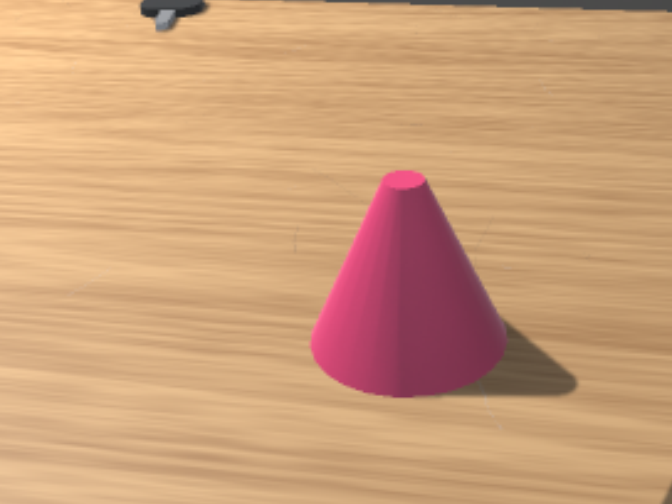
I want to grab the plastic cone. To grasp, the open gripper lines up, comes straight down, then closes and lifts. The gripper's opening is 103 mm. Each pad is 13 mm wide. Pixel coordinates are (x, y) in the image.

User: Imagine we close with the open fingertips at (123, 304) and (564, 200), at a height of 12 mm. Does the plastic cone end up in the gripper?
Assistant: No.
